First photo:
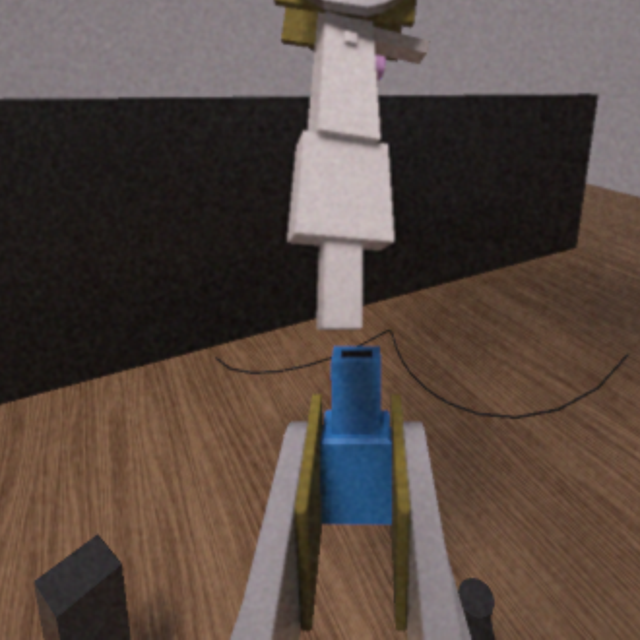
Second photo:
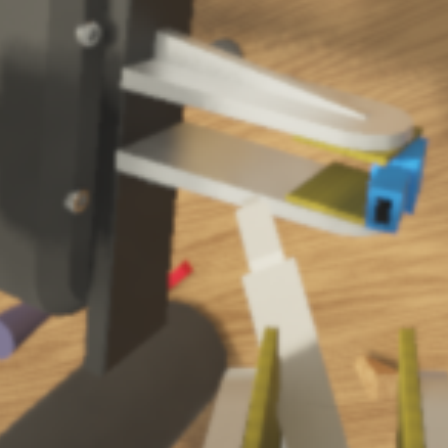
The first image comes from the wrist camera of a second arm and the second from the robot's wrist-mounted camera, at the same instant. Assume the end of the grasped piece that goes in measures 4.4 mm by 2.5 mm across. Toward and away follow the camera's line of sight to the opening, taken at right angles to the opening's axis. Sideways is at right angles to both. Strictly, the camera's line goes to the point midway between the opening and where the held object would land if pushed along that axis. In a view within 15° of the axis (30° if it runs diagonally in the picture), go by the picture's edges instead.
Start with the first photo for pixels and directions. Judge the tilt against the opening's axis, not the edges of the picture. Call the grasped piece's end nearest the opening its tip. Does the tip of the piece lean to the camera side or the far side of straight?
It leans to the camera side, by 26.7°.
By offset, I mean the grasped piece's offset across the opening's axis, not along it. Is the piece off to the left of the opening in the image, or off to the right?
It's off to the left.
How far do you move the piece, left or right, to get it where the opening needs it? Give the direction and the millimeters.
2.2 mm right
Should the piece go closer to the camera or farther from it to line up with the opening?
Farther
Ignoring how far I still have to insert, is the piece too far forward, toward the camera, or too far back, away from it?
It's too far forward.
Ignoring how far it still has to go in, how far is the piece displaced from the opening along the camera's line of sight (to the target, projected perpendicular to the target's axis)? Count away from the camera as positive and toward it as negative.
-18.5 mm
